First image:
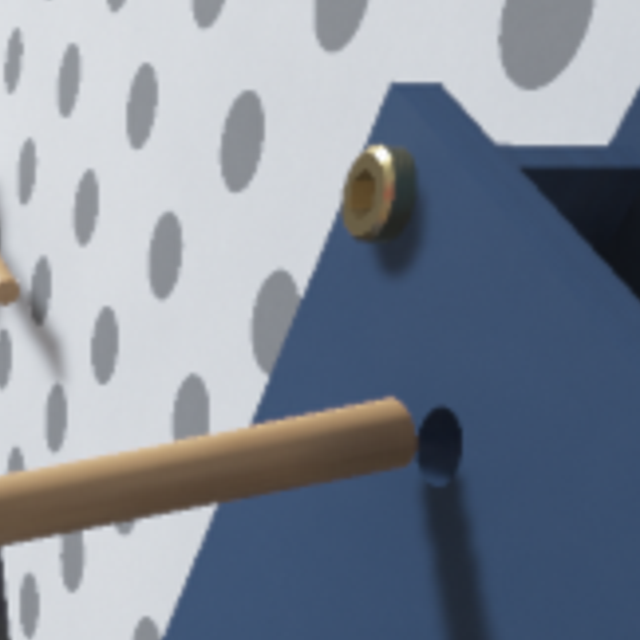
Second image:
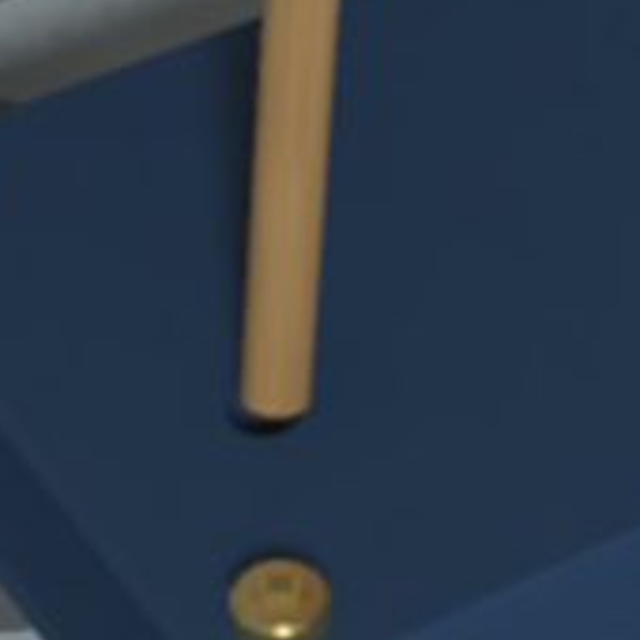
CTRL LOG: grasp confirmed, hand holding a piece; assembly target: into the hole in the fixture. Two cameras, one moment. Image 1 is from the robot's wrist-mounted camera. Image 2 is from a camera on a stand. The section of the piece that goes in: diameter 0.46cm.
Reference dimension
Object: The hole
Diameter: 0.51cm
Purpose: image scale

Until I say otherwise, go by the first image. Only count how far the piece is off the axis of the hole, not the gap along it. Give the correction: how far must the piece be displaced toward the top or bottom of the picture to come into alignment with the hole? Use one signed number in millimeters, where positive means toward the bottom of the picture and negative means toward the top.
+0.8 mm

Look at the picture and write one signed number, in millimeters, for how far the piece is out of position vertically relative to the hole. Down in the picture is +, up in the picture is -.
-0.8 mm

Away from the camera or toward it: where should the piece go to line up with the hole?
Toward it

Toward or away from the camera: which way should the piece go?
Toward the camera

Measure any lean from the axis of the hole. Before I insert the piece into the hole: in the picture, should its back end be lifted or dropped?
Lifted

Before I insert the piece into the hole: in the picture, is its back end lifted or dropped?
Dropped
